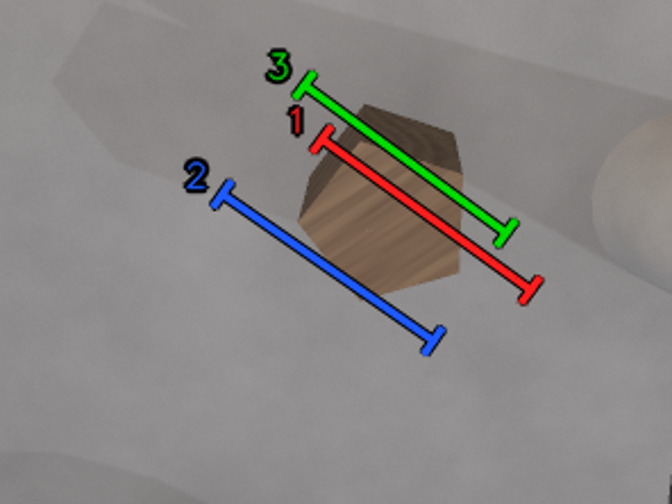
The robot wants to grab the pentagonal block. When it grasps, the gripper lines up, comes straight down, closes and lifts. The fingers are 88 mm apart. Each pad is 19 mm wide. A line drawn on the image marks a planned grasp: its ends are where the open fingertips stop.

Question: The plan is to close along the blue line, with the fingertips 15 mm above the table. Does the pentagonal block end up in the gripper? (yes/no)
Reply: no
